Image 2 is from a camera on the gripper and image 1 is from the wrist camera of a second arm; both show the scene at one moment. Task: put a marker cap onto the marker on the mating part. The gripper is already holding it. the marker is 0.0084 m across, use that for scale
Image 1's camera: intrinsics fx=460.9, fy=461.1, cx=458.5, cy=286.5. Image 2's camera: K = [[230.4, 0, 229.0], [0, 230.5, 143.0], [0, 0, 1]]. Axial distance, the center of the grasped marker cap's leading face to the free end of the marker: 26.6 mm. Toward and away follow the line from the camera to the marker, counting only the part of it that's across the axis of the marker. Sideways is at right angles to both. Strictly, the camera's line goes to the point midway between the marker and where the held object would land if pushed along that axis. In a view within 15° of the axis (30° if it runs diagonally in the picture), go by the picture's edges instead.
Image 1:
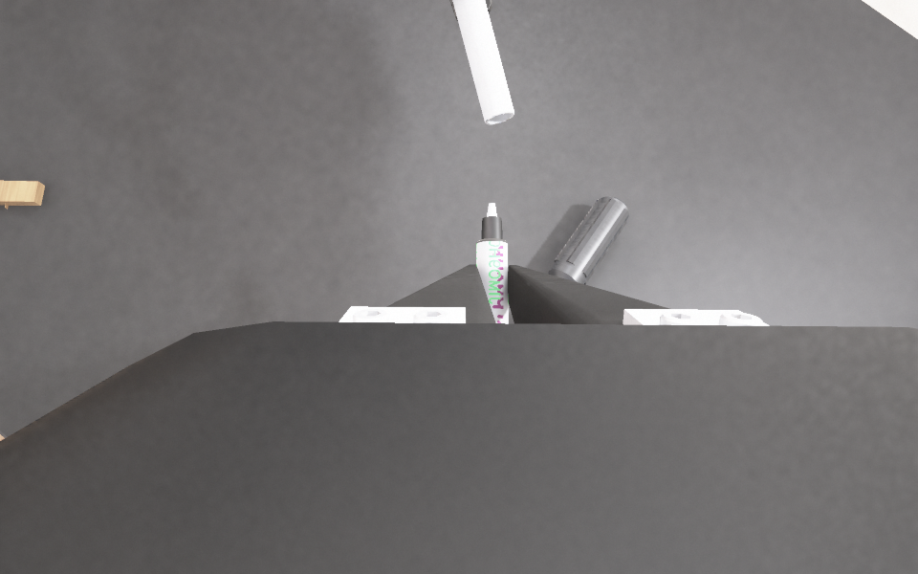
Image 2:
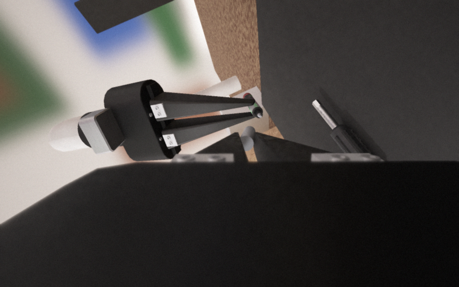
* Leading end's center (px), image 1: [500, 118]
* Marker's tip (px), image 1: [491, 204]
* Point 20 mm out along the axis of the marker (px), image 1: [491, 155]
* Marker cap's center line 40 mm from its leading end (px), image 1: [471, 10]
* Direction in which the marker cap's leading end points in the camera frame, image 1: [0.26, 0.96, 0.03]
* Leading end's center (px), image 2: [249, 131]
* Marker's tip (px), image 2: [260, 116]
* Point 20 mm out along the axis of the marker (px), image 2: [264, 123]
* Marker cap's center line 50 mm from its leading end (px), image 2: [246, 142]
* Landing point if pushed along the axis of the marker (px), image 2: [245, 122]
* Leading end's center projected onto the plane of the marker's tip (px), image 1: [500, 189]

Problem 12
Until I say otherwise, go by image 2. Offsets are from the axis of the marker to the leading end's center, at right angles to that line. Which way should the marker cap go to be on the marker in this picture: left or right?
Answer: right

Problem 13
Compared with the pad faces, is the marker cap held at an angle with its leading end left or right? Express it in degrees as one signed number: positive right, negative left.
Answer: 8

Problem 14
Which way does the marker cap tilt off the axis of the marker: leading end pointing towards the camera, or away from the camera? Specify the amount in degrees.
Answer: Away, 18°

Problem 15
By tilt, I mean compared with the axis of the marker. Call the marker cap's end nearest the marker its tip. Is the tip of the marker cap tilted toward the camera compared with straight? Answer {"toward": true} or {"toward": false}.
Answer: {"toward": false}

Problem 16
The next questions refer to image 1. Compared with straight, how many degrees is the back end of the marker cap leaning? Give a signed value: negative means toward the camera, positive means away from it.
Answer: -11°

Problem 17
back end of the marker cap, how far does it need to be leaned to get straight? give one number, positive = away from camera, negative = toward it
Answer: +11°
